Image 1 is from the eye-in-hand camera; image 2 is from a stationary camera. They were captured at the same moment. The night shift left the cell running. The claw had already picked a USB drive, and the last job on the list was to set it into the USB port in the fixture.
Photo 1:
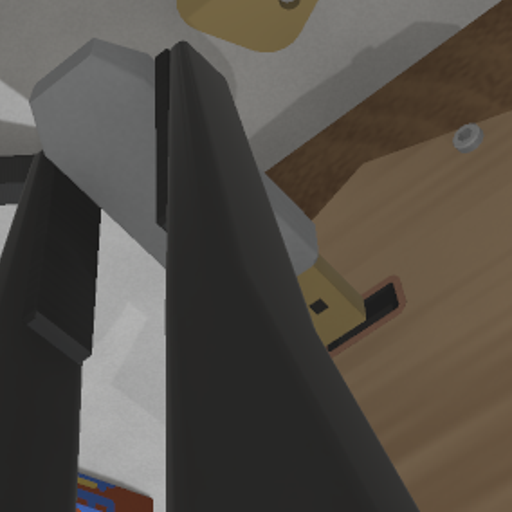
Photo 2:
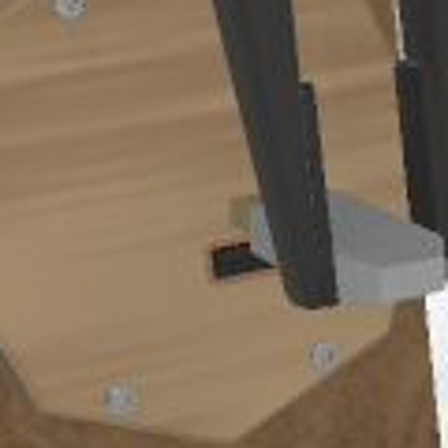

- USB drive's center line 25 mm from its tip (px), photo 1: (203, 209)
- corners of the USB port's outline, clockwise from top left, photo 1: (323, 326), (392, 280), (400, 306), (328, 353)

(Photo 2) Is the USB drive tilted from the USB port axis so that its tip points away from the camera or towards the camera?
towards

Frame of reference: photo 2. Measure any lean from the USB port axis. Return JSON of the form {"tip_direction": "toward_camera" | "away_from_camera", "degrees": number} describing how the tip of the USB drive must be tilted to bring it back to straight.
{"tip_direction": "away_from_camera", "degrees": 2}
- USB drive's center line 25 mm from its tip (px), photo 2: (332, 239)
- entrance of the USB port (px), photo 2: (247, 257)
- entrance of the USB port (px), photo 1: (360, 317)
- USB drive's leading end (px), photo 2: (264, 205)
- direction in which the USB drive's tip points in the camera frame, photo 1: [0.66, 0.70, 0.27]
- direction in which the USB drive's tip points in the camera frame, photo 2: [-0.38, -0.21, 0.90]
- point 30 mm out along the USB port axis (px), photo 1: (221, 192)
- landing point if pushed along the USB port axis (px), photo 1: (372, 370)

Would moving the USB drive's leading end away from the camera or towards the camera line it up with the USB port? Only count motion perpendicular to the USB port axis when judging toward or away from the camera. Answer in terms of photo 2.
away

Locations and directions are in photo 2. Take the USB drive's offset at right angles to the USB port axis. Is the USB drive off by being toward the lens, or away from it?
Toward the lens, 4.3 mm.
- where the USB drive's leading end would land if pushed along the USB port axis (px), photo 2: (241, 198)
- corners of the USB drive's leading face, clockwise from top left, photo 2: (228, 198), (297, 185), (299, 212), (230, 225)
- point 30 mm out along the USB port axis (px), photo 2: (327, 284)
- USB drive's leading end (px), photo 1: (329, 332)

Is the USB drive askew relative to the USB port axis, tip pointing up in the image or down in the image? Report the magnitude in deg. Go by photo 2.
5 degrees up

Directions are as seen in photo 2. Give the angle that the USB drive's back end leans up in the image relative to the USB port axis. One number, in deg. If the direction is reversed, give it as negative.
-5

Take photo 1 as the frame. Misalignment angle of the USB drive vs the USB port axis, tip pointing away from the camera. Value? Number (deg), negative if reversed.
-4
